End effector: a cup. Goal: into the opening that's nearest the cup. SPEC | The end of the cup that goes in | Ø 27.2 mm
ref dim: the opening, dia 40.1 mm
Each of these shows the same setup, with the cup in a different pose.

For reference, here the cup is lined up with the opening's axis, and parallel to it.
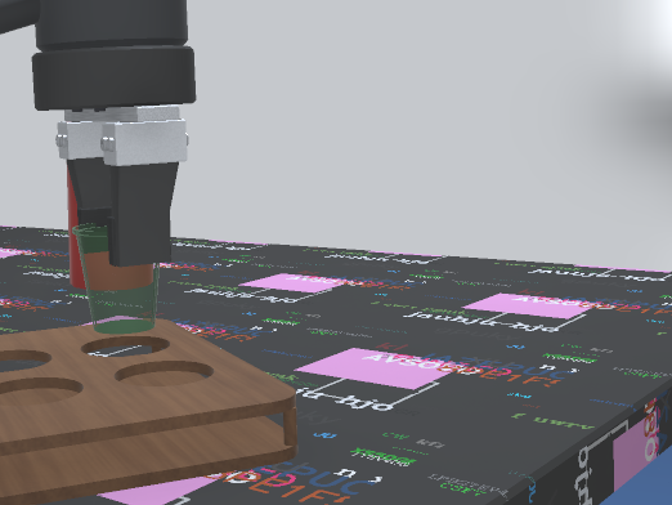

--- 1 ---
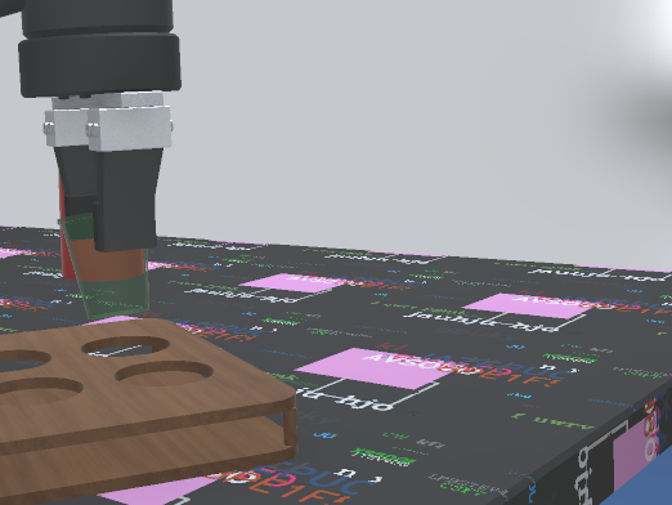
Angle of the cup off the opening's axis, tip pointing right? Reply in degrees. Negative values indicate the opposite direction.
5.8
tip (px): (118, 314)
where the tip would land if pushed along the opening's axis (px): (120, 347)
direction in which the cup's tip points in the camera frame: [0.16, 0.99, -0.04]

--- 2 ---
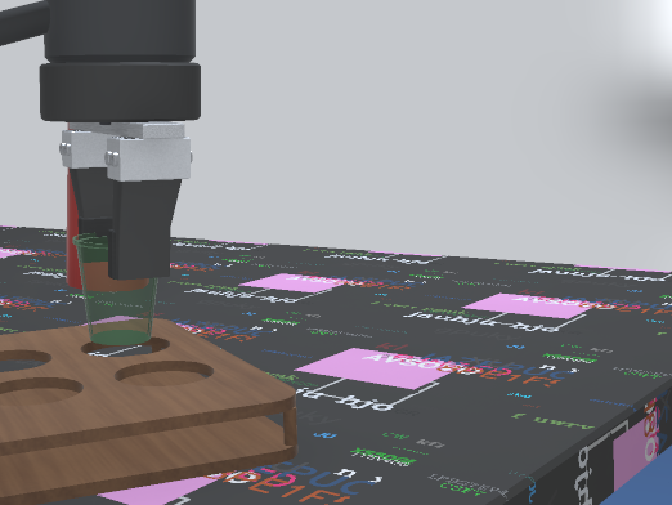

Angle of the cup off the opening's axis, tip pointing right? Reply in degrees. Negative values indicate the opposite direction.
-2.3
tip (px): (120, 338)
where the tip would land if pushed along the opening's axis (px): (120, 344)
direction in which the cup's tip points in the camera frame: [0.01, 0.99, 0.12]
